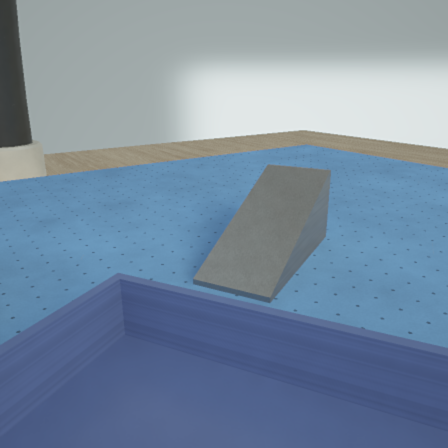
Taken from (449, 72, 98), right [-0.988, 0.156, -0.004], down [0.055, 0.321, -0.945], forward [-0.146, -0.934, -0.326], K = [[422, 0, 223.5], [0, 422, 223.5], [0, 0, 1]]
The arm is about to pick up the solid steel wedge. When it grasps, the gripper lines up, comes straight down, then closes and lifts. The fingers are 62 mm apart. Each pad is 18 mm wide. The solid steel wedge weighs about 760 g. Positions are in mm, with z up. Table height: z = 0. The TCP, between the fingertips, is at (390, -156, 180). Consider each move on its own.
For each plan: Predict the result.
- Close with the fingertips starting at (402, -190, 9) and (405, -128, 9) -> A finger hits the solid steel wedge on the way in.
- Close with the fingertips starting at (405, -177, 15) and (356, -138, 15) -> It's held firmly, and lifts cleanly.
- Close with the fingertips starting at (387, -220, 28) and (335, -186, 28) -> The fingers miss it, and close on air.
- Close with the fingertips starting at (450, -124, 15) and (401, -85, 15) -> The fingers miss it, and close on air.
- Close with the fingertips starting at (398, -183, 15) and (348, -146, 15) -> It's held firmly, and lifts cleanly.
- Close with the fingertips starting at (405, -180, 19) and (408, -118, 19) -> It slips out of the fingers as they lift.
